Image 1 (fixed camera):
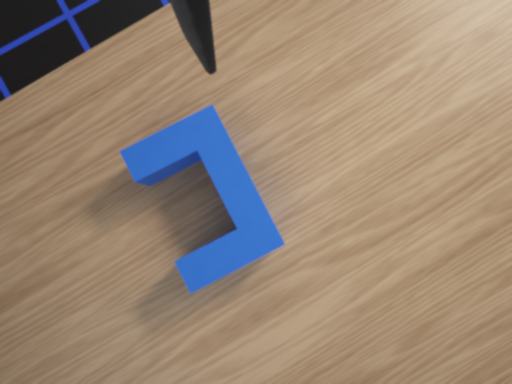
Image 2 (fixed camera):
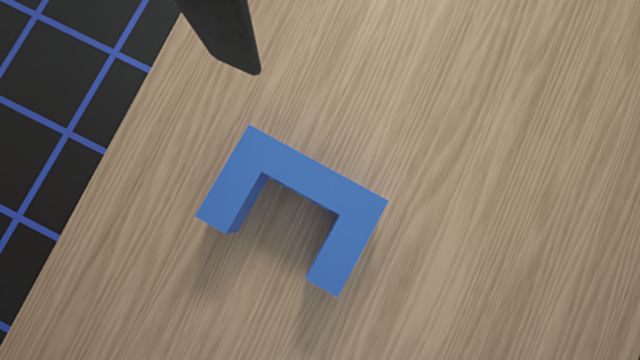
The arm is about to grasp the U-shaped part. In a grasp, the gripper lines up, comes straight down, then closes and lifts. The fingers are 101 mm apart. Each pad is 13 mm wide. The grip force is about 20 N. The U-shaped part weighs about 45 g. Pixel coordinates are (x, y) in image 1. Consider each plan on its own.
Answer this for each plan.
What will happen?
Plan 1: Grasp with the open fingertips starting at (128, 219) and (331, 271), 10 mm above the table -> It's held firmly, and lifts cleanly.
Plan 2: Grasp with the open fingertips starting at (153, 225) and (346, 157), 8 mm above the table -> It's held firmly, and lifts cleanly.
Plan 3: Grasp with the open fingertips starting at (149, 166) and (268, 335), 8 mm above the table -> A finger hits the U-shaped part on the way in.
